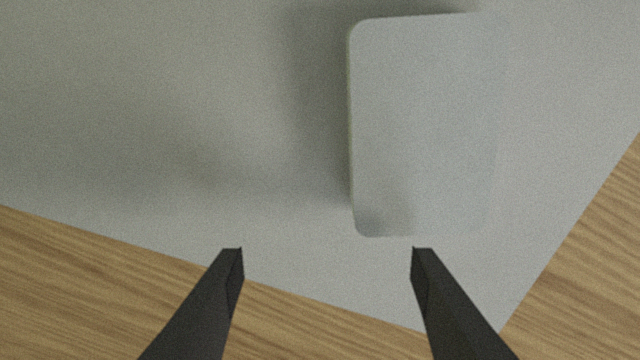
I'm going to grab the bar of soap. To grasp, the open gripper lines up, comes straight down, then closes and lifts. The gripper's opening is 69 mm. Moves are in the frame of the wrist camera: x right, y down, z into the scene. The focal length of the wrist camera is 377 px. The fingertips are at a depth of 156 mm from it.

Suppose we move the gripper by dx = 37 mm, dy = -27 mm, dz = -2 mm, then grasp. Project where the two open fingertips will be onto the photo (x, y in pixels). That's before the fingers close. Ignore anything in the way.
[332, 198] and [501, 198]

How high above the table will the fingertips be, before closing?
32 mm

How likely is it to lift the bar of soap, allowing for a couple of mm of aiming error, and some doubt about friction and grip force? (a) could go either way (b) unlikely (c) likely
b
